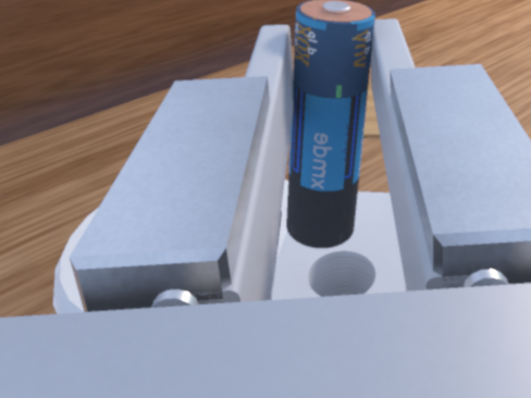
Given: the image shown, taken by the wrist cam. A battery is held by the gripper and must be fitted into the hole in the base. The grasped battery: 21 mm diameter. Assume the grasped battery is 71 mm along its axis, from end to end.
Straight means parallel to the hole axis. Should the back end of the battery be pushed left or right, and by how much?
Left, 7°
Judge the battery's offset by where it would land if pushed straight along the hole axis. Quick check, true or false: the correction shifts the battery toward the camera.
False
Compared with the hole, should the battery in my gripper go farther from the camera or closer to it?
It should go farther from the camera.
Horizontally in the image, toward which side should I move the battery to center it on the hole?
The right.
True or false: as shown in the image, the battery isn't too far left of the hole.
False
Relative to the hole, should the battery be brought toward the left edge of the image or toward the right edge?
It should be brought toward the right edge.
